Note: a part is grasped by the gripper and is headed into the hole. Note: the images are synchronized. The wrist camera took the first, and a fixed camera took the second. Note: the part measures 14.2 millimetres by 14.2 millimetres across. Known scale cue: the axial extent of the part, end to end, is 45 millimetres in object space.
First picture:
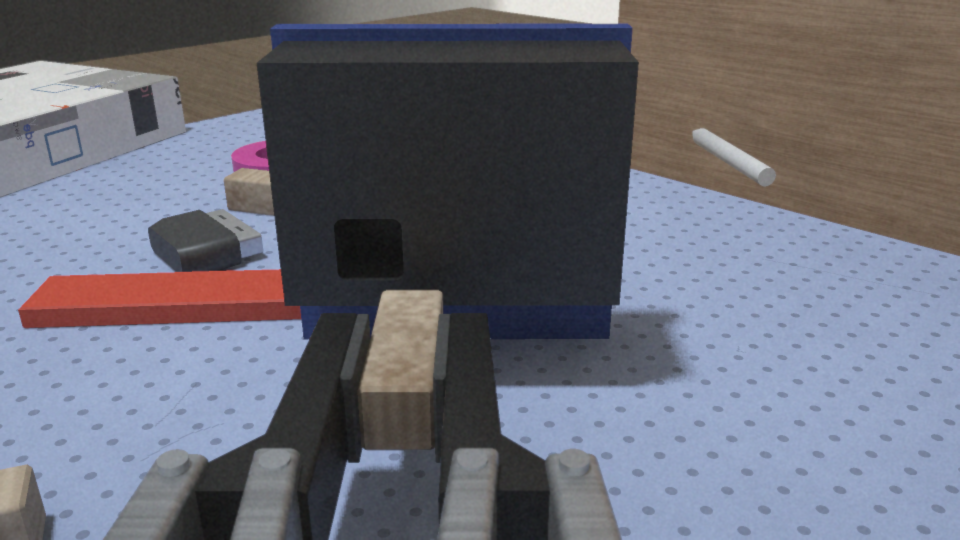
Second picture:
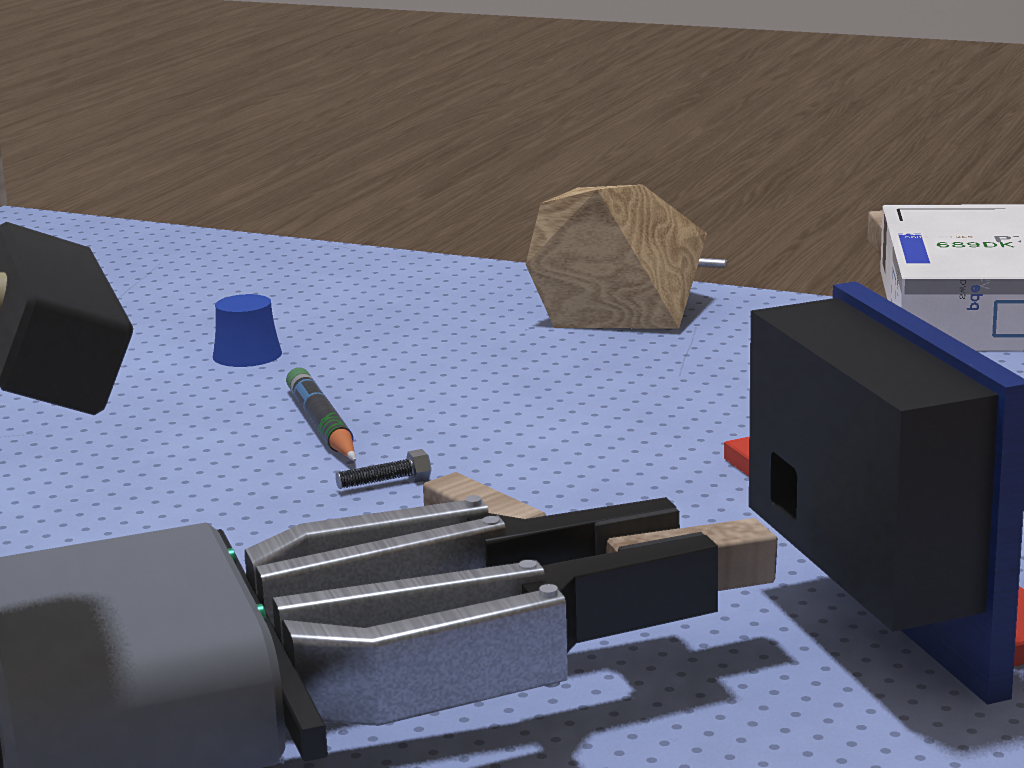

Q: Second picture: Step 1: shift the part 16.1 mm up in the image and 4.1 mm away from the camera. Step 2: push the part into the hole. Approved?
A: No. Tilt the part's back end 2 degrees down in the image, pivoting on its tip. Then make that move, and slide it straight in.
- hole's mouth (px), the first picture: [369, 250]
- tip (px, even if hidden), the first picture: [413, 316]
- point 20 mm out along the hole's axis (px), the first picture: [358, 287]
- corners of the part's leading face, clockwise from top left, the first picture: [385, 292], [439, 292], [440, 339], [387, 340]
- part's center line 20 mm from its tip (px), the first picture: [406, 357]
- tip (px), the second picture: [766, 549]
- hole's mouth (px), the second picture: [783, 486]
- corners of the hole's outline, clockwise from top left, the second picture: [771, 449], [797, 470], [796, 524], [770, 502]
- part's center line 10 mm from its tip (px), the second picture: [733, 554]
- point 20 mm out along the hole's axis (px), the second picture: [717, 498]
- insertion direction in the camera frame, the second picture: [0.94, -0.15, 0.30]
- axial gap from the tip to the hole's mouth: 10.5 mm
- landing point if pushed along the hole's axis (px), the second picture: [800, 543]
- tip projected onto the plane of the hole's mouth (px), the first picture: [416, 296]
